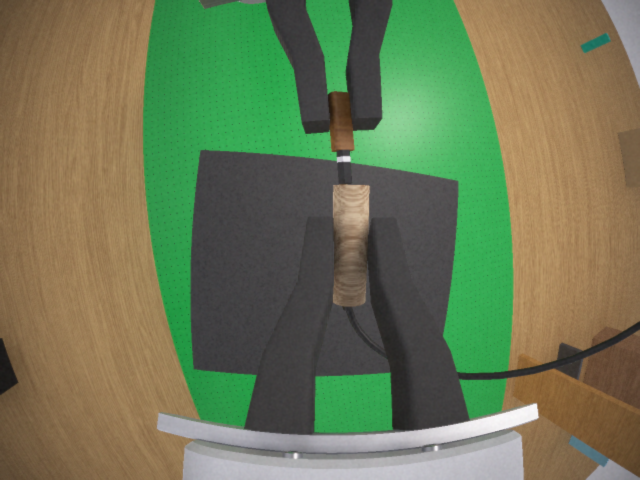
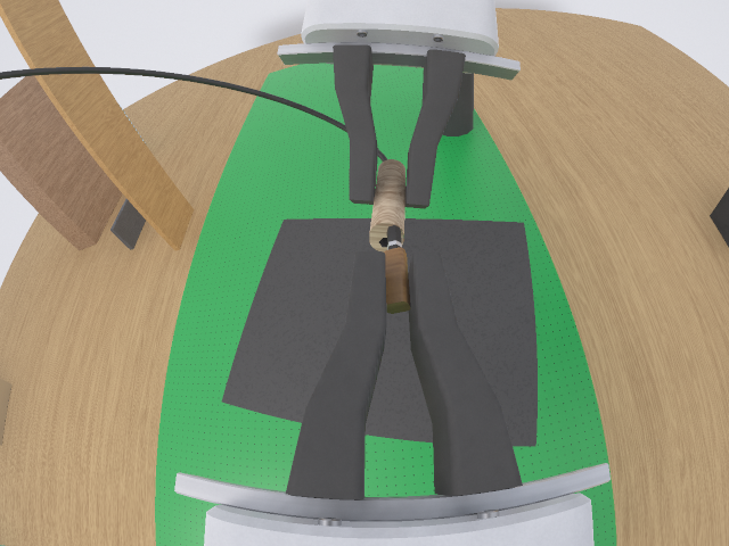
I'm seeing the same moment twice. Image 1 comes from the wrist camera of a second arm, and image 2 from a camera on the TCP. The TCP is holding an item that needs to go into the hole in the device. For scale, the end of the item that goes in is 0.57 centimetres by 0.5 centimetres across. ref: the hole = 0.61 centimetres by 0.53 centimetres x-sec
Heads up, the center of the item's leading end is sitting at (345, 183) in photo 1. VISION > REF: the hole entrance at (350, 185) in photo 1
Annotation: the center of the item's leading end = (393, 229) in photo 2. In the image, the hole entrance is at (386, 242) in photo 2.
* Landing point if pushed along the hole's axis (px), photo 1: (345, 184)
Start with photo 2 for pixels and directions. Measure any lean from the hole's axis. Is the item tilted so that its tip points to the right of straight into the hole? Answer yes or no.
no
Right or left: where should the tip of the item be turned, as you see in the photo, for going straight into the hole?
right
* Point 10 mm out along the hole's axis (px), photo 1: (350, 161)
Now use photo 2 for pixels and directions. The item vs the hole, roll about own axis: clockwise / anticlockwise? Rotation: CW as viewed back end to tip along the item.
Anticlockwise
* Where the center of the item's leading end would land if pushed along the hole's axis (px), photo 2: (393, 229)
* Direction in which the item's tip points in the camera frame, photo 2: [0.01, -0.79, 0.61]
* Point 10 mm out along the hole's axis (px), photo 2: (385, 260)
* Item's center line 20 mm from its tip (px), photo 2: (395, 269)
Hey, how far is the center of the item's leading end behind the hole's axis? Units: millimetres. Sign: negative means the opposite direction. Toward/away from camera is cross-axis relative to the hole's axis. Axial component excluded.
-8
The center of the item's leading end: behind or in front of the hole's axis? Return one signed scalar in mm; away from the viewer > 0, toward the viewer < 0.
-8
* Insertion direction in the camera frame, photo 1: [-0.01, 0.99, 0.16]
